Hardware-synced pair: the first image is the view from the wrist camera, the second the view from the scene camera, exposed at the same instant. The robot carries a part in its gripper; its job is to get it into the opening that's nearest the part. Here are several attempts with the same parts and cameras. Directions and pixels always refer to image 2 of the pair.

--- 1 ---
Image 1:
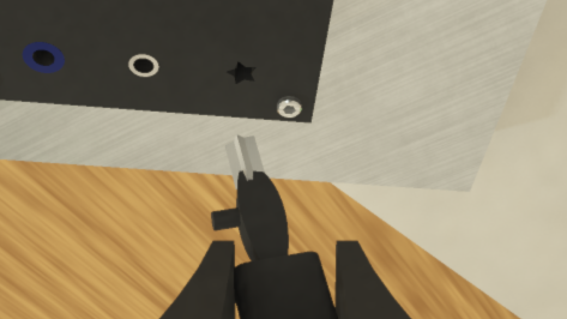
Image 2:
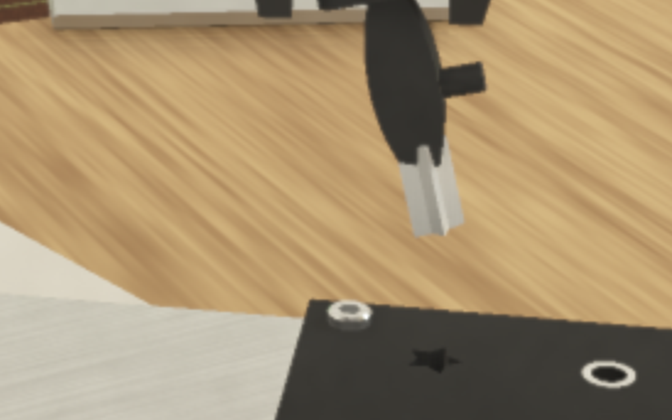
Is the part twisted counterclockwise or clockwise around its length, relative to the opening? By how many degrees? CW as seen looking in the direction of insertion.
counterclockwise, 1.6°
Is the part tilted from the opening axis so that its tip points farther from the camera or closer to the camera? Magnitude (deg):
closer, 1.9°
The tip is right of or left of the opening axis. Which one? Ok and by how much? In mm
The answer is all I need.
left, 0.4 mm
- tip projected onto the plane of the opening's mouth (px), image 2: (431, 335)

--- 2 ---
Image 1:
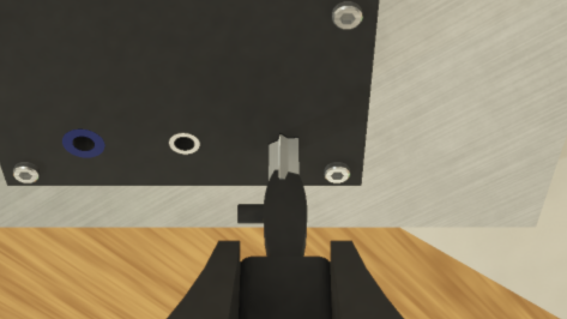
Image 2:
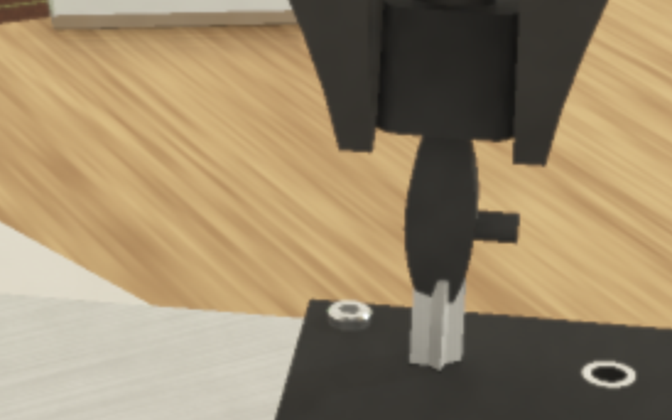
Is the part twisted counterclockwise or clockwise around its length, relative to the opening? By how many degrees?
0.0°
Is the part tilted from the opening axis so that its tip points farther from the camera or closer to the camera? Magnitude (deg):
0.0°
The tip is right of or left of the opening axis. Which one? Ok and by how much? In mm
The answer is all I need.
0.0 mm
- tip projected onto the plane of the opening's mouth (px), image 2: (433, 359)

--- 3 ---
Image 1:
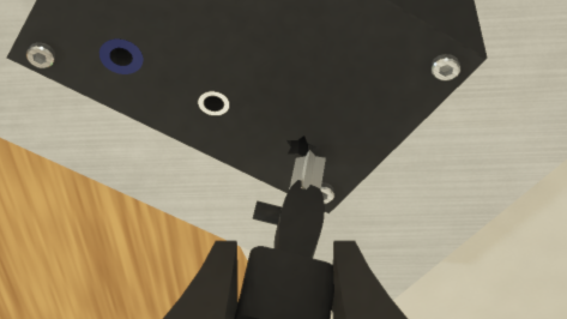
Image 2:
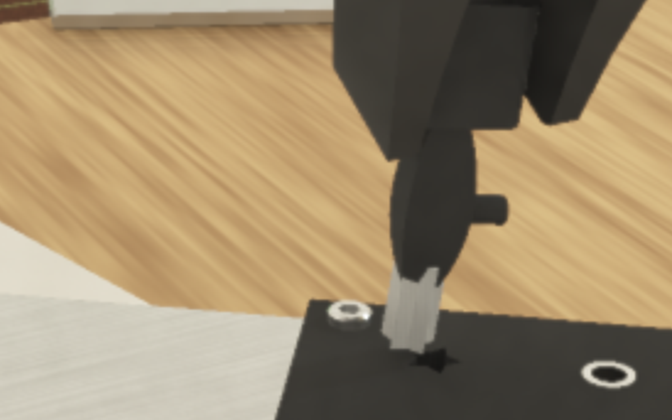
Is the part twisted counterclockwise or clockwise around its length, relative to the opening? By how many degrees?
counterclockwise, 21.5°
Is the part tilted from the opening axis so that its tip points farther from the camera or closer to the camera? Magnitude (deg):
farther, 2.0°
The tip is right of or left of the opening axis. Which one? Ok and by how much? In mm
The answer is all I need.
left, 3.2 mm
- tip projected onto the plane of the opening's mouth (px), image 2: (406, 354)

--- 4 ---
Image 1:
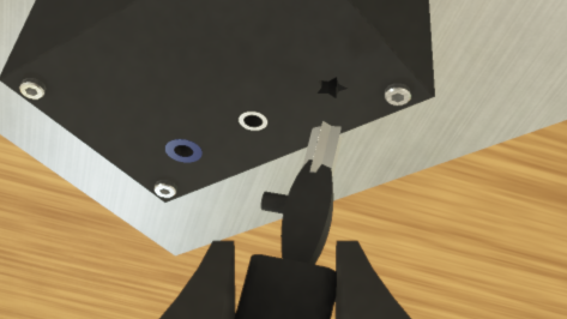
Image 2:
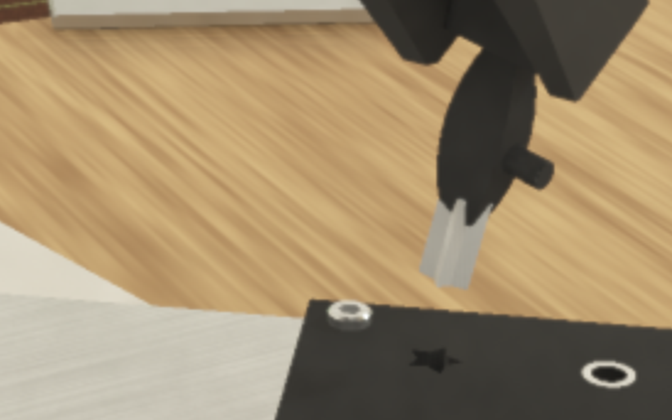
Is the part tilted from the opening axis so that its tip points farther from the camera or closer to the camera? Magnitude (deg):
farther, 0.1°
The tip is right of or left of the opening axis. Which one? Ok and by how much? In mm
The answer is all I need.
right, 0.9 mm
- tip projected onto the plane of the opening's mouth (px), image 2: (441, 355)
